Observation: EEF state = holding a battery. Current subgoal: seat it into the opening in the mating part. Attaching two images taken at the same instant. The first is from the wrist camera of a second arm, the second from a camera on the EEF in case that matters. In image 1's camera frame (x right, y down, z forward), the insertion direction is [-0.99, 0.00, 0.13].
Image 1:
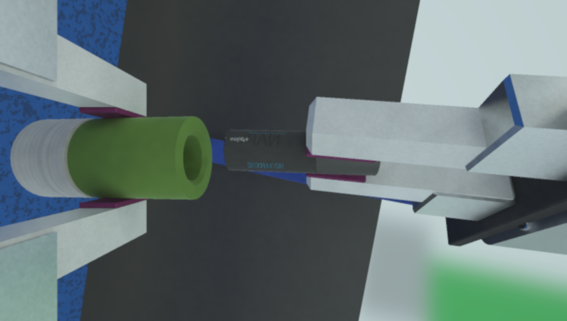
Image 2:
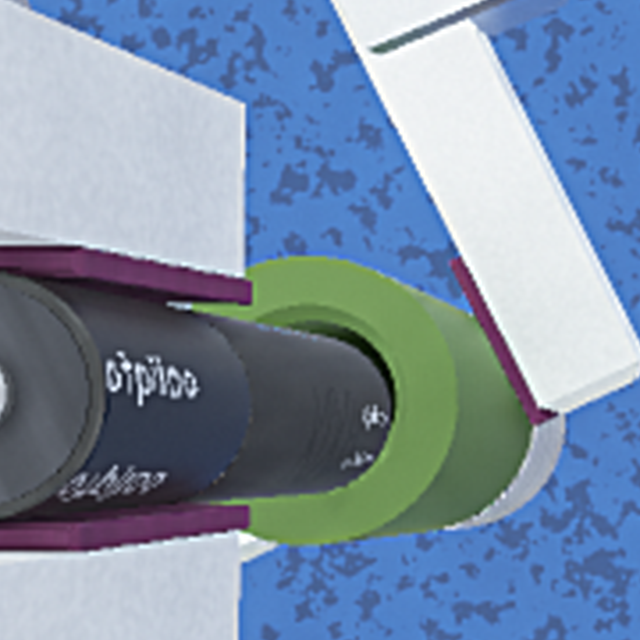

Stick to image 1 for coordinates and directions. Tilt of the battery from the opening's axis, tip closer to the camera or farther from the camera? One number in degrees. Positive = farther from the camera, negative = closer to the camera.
-0.5
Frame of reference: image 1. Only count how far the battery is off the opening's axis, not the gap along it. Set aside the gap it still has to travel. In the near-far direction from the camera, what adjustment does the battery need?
Move it nearer the camera.
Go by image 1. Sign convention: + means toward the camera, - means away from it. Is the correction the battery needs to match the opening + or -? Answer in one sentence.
The correction is +.
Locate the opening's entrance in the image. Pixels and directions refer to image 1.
(196, 158)
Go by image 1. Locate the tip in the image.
(229, 149)
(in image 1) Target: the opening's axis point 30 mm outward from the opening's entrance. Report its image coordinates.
(282, 157)
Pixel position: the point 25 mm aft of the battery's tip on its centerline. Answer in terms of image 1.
(301, 151)
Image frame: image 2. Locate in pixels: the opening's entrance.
(307, 400)
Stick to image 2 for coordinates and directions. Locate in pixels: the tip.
(311, 414)
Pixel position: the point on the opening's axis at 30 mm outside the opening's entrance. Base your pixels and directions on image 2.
(166, 378)
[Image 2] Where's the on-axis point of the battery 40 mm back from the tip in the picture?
(67, 400)
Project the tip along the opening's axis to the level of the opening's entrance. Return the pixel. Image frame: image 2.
(351, 419)
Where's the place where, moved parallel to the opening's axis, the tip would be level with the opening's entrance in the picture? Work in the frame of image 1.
(200, 150)
